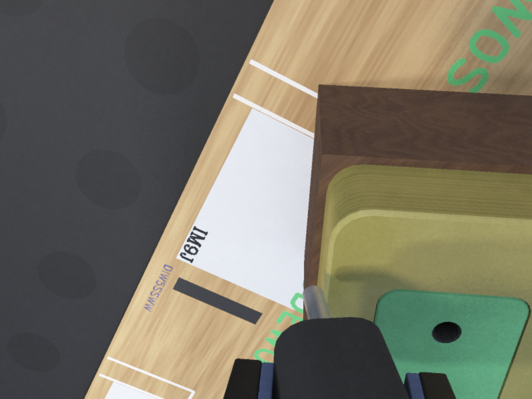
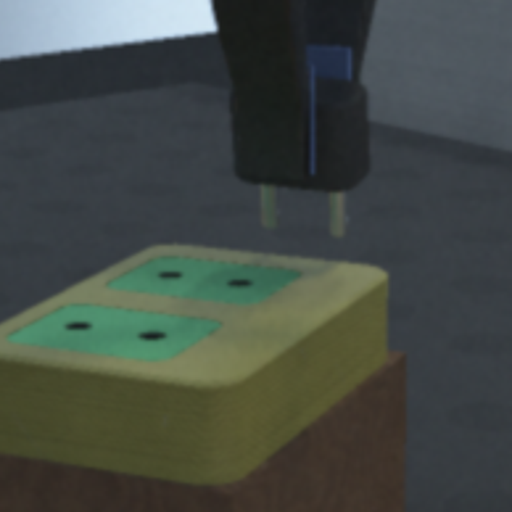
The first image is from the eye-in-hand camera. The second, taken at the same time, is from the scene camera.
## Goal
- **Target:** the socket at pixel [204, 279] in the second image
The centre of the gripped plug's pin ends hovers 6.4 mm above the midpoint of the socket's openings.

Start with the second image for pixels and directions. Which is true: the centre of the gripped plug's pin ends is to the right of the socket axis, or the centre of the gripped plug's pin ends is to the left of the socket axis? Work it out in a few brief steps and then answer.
Tip at (305, 230), socket at (204, 279)
Gap along the axis ≈ 6.4 mm
Pushed straight in, it lands at (305, 254)
Its miss has a component of 100.9 px to the right
Scale that way ≈ 3.96 px/mm
Offset = 100.9 / 3.96 = 25.5 mm
=> right
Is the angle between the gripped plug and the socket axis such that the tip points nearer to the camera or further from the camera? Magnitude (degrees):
further, 10°
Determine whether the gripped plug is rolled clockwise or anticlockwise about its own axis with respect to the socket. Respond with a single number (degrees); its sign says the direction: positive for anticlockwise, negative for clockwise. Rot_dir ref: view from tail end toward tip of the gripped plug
1
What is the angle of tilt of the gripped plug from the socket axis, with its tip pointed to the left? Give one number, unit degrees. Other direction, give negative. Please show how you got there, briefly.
Tip at (305, 230)
10 mm back along its center line: (303, 194)
If it were straight, that would be at (305, 192)
The difference has a component of 2.0 px to the left
At about 3.9 px/mm, that's 2.0 / 3.9 = 0.5 mm
Its tail end leans asin(0.5 / 10) = 3° that way, so its tip points to the right
=> -3
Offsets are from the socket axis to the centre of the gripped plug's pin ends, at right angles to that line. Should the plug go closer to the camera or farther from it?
Closer
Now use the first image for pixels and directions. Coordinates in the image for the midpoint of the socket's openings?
(438, 362)
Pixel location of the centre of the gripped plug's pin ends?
(309, 327)
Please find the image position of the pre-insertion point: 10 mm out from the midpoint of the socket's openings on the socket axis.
(448, 396)
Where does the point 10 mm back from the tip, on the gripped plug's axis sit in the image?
(318, 362)
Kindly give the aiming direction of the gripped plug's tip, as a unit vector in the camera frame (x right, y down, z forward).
[-0.10, -0.47, 0.88]
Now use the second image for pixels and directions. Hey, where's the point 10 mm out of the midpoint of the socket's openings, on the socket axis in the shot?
(204, 240)
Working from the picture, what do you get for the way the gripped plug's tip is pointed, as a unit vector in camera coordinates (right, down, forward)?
[0.06, 0.93, 0.36]
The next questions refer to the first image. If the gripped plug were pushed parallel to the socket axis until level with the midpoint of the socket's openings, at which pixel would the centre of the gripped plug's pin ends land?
(309, 307)
